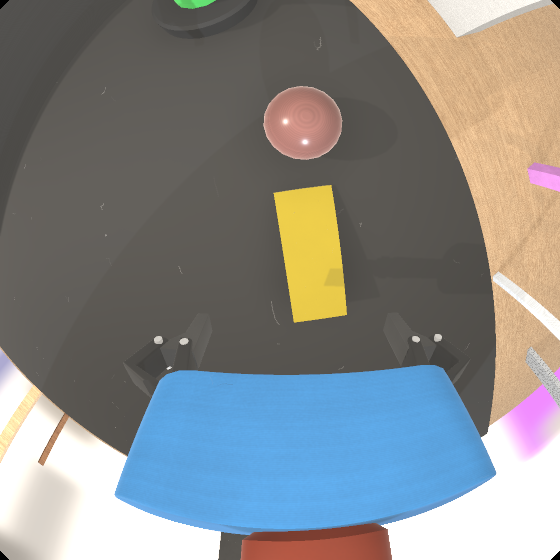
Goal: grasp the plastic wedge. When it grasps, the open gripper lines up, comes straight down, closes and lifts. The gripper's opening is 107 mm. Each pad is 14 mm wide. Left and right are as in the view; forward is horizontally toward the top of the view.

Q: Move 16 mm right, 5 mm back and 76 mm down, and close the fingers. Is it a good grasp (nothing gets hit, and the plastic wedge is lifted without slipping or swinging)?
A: Yes

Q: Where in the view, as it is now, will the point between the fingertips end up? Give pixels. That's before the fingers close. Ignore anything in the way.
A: (313, 275)
